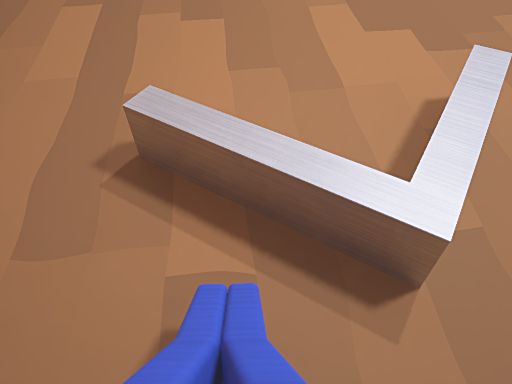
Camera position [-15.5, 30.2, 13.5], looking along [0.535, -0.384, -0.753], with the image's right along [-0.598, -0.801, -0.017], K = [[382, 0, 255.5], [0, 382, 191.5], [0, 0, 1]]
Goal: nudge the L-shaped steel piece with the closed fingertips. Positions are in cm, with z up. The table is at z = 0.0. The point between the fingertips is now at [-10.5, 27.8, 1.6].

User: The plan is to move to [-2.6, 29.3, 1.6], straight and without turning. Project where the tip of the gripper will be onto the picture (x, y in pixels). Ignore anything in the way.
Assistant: [95, 186]

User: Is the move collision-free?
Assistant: Yes
